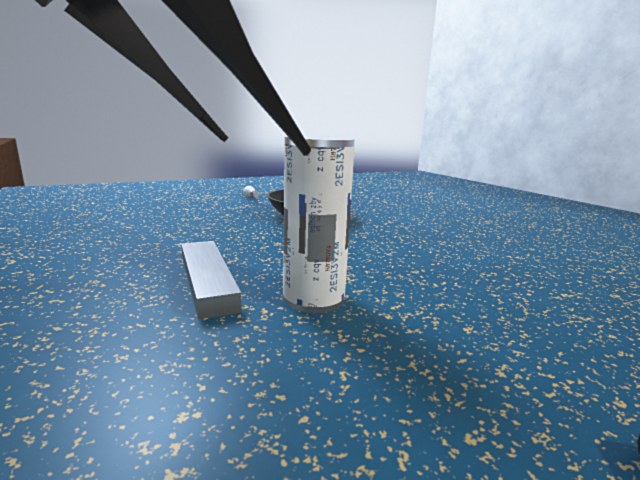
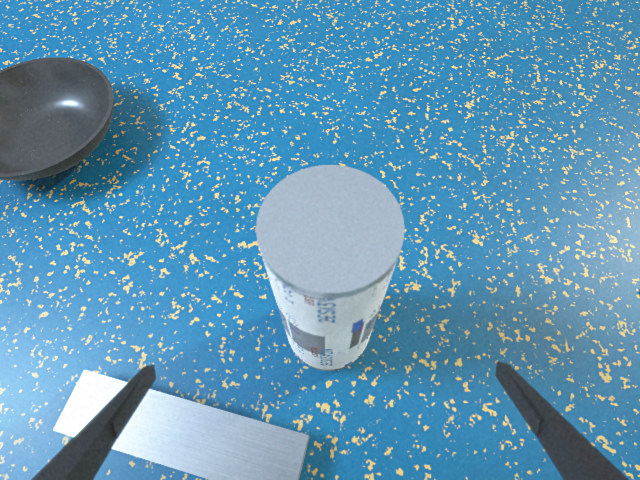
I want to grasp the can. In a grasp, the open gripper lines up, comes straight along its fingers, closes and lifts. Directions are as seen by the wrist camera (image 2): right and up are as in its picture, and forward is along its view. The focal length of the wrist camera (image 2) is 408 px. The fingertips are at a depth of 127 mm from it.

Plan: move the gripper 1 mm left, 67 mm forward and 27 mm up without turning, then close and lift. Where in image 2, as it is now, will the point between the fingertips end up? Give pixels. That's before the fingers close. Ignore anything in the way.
(321, 268)

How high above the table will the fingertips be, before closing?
83 mm

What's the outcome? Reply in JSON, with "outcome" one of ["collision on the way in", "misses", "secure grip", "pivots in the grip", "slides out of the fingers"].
{"outcome": "secure grip"}
